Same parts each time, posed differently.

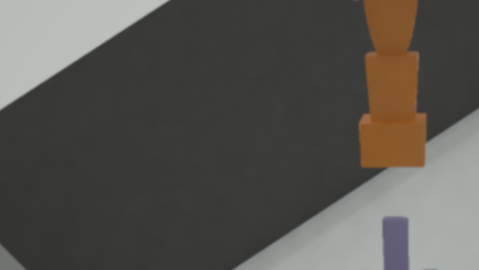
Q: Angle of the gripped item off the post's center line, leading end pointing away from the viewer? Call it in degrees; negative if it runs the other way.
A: 0
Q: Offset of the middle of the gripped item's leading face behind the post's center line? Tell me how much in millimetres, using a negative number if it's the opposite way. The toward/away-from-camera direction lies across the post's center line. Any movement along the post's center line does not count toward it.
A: 0.0
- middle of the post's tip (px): [395, 217]
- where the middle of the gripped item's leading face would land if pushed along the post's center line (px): [395, 217]

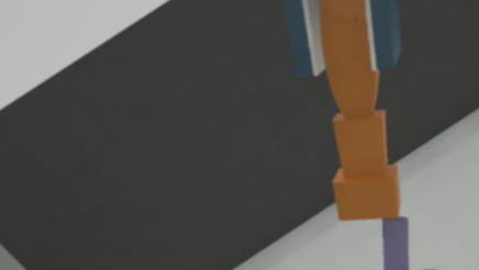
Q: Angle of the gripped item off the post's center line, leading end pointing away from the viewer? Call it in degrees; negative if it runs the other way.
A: 1
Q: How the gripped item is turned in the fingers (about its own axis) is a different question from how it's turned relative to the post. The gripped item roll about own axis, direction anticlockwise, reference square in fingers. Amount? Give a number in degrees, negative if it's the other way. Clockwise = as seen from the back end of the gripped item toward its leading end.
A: 0
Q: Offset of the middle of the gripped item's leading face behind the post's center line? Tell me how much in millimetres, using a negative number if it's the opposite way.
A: -0.3
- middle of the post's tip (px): [395, 217]
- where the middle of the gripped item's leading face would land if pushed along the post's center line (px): [370, 218]

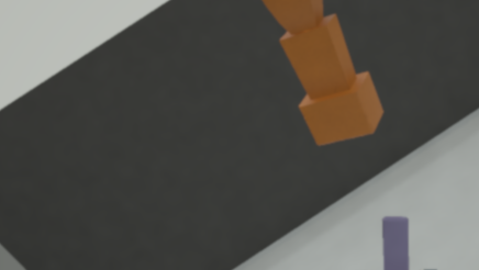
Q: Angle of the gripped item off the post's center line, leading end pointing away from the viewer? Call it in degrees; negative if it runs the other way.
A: 10
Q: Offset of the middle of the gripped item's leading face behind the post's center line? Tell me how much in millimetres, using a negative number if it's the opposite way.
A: 1.7
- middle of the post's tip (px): [395, 217]
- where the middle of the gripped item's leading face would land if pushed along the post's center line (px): [355, 216]

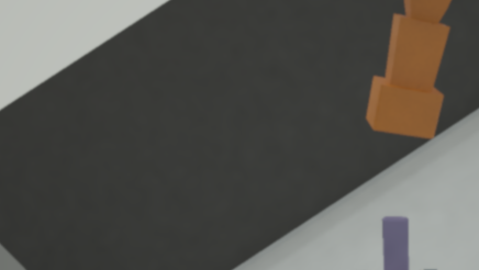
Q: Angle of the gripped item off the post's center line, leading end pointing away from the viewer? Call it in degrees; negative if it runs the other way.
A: 0
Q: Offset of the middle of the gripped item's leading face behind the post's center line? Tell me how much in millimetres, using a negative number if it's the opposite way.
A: 3.6
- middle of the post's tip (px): [395, 217]
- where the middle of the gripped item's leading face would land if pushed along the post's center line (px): [400, 211]

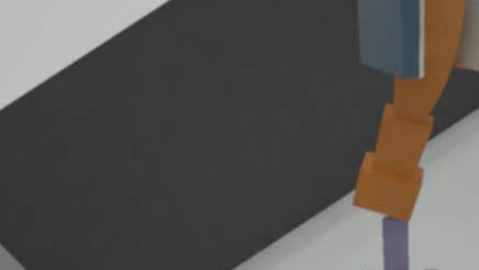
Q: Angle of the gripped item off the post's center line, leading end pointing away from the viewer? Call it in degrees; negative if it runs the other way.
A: 11
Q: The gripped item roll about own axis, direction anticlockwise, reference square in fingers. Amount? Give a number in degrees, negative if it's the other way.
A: -30
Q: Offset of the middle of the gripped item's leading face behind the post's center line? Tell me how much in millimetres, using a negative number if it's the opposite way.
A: 1.3
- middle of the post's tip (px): [395, 217]
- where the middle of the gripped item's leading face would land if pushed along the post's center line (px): [383, 215]

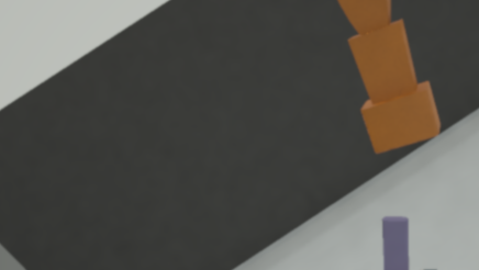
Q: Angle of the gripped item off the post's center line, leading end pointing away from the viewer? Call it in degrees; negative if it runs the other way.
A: -1
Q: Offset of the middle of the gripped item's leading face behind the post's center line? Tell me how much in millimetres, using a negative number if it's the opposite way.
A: -3.0
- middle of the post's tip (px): [395, 217]
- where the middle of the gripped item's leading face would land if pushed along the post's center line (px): [408, 221]

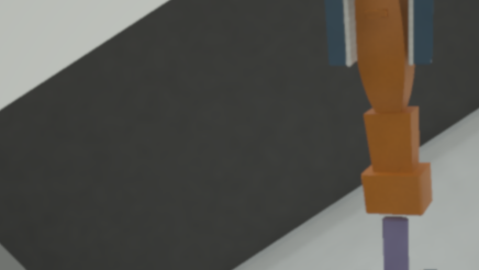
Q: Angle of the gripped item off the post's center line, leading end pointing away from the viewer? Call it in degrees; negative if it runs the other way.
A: 0
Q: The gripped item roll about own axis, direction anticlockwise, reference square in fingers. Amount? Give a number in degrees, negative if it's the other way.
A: -14
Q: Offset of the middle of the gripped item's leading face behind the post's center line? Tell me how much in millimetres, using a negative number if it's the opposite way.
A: 0.5
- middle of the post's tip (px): [395, 217]
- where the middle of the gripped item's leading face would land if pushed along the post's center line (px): [399, 216]
